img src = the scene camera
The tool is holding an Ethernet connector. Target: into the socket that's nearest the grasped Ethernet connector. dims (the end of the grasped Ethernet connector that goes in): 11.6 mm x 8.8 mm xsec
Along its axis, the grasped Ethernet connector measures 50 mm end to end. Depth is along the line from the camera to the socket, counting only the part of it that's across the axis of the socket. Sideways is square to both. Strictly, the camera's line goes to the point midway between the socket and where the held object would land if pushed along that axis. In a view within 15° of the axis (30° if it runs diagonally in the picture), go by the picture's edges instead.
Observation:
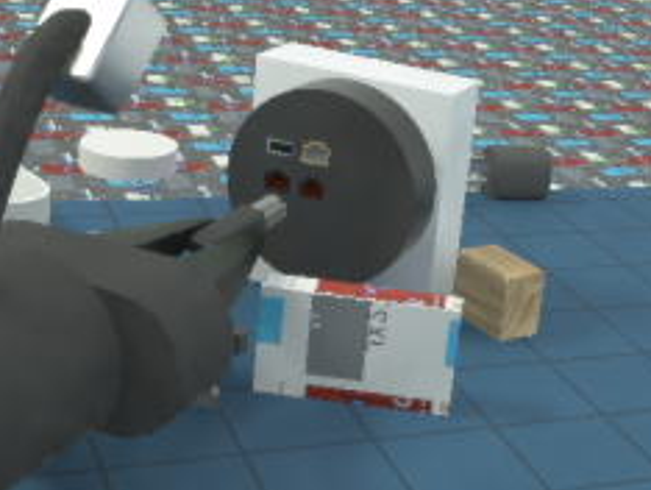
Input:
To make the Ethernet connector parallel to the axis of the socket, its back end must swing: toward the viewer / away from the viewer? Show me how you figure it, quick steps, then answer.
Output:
If it were straight, the Ethernet connector would be seen about 32° from end-on
It's seen about 52° from end-on
Its back end leans 52 - 32 = 20° away from the viewer, so its tip points toward the viewer
So: Toward

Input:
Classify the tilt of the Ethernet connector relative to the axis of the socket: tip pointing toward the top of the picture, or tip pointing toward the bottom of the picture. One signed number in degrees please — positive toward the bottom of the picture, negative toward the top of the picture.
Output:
-1
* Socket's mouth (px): (312, 190)
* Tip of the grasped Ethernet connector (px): (277, 205)
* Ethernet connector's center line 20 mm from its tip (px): (247, 224)
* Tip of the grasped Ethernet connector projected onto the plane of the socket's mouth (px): (313, 185)
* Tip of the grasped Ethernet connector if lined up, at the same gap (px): (276, 211)
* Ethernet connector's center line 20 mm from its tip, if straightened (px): (256, 217)
